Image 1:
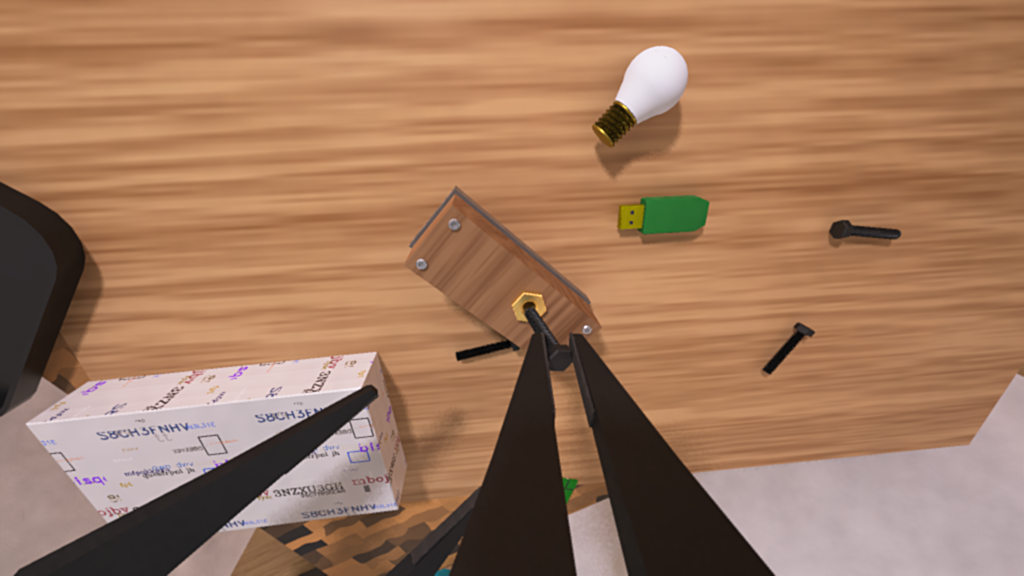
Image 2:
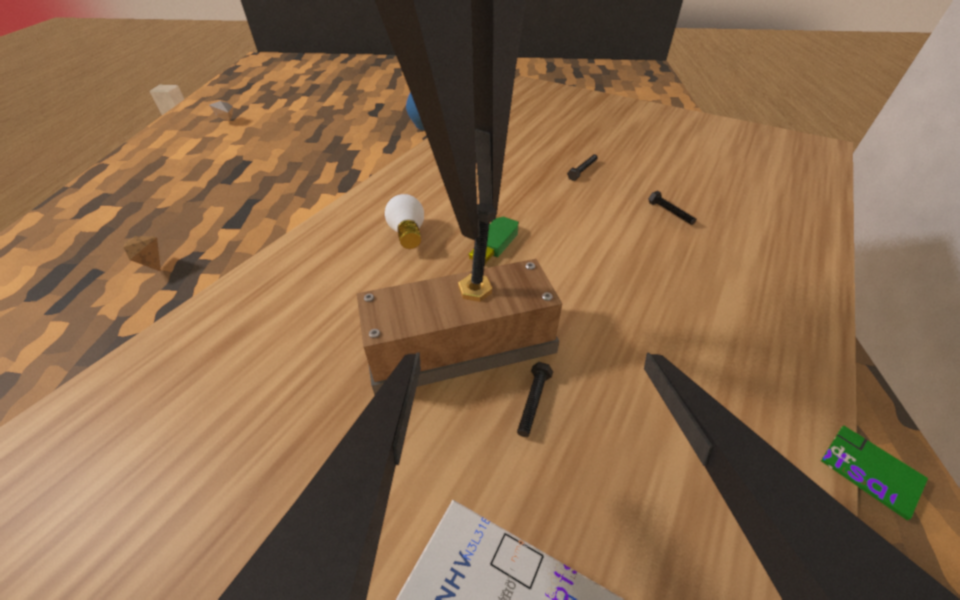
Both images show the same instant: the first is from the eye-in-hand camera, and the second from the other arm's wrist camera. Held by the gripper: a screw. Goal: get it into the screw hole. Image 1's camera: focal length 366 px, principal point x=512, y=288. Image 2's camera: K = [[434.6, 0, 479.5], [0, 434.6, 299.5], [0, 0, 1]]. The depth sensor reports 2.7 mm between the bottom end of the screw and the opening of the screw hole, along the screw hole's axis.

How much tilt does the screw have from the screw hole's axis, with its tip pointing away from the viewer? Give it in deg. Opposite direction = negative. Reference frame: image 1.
-3
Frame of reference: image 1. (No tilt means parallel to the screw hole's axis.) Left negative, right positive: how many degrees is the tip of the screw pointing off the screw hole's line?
-9°
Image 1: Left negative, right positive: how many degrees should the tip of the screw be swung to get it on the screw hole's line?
9°
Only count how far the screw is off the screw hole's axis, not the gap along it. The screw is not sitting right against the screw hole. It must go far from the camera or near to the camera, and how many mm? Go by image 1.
Near to the camera, by 0.9 mm.
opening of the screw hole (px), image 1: x=529, y=308
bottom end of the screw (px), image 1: x=530, y=313
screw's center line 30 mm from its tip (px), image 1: x=553, y=349
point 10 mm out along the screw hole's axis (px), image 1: x=532, y=319
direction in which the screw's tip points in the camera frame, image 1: [-0.25, -0.41, 0.88]
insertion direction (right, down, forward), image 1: [-0.09, -0.41, 0.91]
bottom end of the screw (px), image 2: x=476, y=281
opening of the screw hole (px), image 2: x=475, y=284
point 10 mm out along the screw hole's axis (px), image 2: x=474, y=268
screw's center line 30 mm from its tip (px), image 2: x=482, y=223
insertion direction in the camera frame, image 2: [0.00, 0.70, 0.72]
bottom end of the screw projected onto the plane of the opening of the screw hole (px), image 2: x=476, y=285
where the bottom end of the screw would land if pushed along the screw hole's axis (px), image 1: x=529, y=310
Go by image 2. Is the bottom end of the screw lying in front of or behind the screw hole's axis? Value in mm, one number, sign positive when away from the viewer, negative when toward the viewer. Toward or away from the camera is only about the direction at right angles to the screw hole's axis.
-0.5
